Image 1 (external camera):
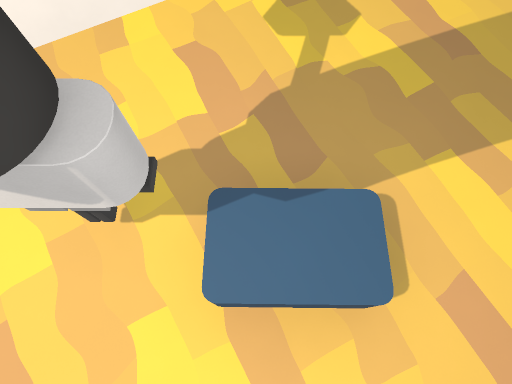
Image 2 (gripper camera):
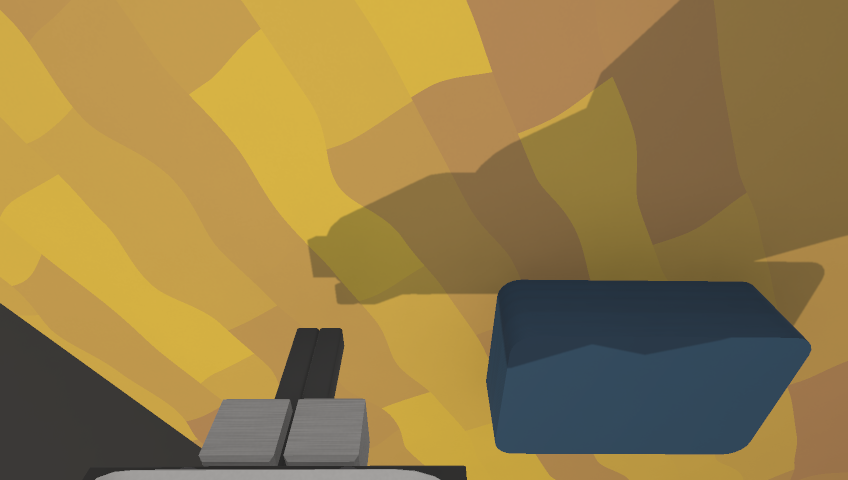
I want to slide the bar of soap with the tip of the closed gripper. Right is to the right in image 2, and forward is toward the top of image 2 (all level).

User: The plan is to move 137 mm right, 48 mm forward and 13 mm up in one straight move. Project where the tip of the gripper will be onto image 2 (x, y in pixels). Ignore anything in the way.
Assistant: (845, 232)

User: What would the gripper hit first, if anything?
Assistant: Nothing

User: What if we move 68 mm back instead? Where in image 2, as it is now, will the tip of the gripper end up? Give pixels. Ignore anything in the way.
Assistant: (341, 458)
